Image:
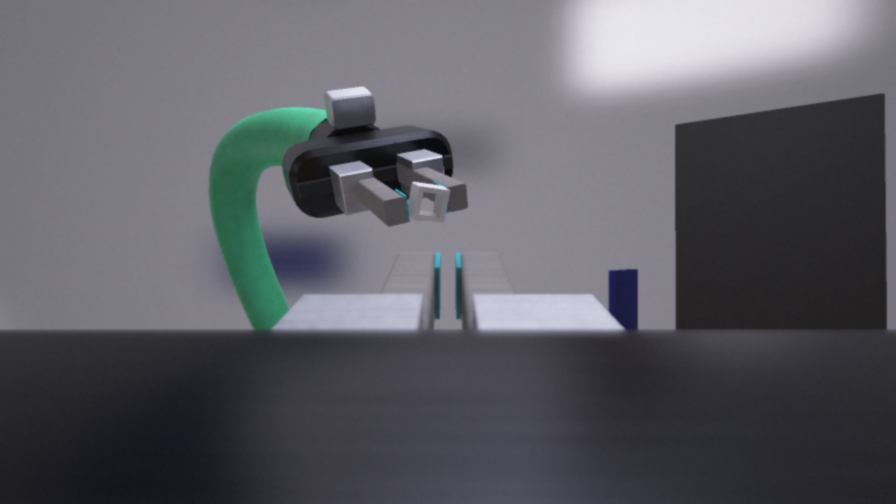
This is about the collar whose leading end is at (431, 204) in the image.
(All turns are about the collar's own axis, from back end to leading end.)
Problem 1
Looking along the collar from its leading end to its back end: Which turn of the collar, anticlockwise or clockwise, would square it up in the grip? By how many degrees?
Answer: 19 degrees anticlockwise
